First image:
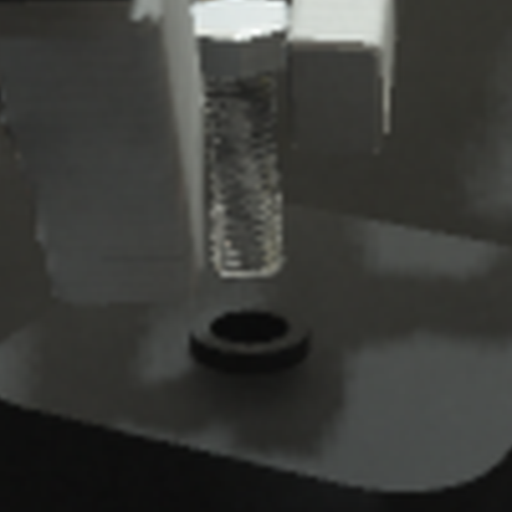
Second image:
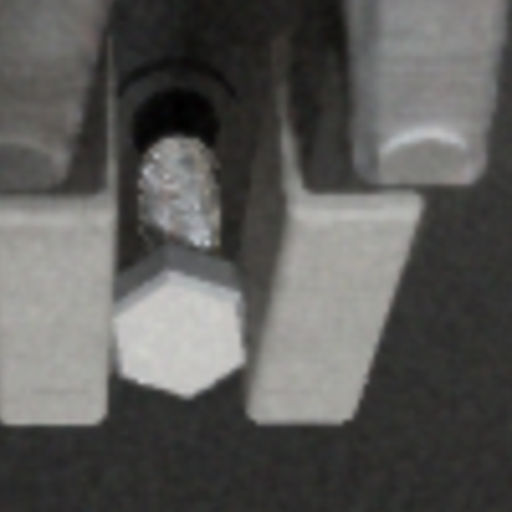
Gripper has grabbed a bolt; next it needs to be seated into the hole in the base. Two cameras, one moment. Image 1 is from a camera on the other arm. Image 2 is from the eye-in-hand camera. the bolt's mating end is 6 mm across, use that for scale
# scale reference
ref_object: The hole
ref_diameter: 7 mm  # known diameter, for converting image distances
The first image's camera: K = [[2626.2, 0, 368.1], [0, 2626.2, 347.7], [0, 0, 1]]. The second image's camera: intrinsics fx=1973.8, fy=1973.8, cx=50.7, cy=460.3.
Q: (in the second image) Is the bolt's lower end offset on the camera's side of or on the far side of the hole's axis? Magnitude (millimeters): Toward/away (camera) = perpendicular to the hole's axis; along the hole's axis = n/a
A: Far side, 0.3 mm
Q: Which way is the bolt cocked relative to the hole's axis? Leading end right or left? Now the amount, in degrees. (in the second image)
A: Right, 3 deg
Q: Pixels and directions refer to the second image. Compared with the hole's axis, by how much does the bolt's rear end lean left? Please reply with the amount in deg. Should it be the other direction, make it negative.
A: 3
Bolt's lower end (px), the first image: (249, 267)
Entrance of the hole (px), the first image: (249, 327)
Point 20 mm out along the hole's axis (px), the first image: (251, 107)
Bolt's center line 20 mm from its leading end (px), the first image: (236, 42)
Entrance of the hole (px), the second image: (175, 128)
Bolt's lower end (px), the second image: (178, 168)
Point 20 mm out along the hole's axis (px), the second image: (191, 268)
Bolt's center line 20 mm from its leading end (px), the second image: (179, 319)
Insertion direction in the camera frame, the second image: [-0.01, -0.62, 0.78]
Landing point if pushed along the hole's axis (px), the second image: (174, 131)
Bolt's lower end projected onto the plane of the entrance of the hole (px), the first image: (248, 328)
